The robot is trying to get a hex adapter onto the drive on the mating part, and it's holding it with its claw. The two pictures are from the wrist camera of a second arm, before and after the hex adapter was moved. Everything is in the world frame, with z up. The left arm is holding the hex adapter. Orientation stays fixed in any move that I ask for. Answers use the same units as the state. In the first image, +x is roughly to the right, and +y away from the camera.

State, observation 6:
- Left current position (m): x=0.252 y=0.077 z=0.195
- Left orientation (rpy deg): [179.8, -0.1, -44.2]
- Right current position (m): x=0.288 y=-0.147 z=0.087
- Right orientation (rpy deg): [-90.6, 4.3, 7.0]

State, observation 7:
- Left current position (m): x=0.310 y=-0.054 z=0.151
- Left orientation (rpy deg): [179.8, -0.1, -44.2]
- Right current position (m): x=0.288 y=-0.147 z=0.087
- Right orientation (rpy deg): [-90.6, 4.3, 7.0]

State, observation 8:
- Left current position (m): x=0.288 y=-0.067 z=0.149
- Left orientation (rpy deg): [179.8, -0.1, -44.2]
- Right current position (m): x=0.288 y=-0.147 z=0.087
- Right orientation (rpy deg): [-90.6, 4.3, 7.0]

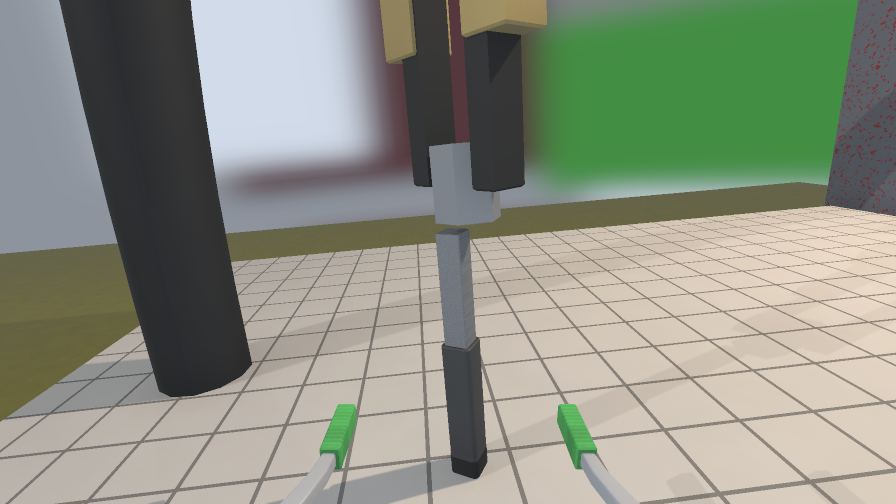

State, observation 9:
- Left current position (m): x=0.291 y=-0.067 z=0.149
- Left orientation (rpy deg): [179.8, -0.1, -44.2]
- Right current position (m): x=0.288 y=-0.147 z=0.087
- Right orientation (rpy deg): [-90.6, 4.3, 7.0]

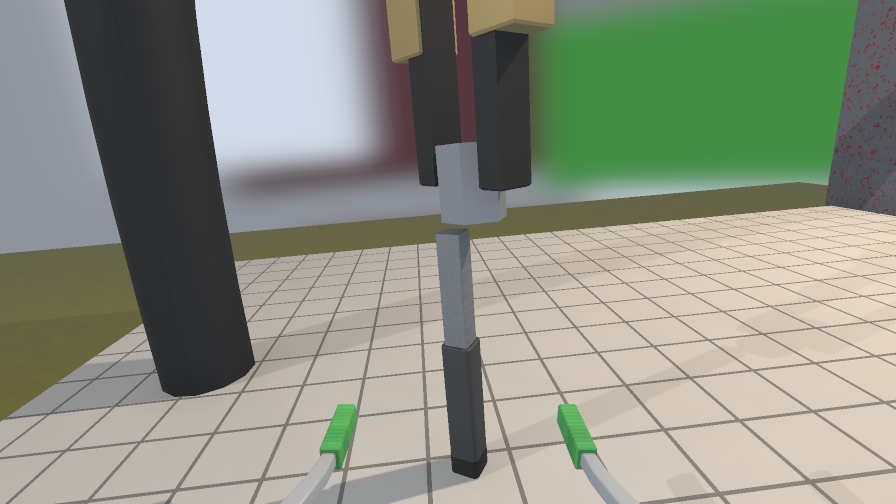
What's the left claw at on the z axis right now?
0.149

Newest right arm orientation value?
[-90.6, 4.3, 7.0]
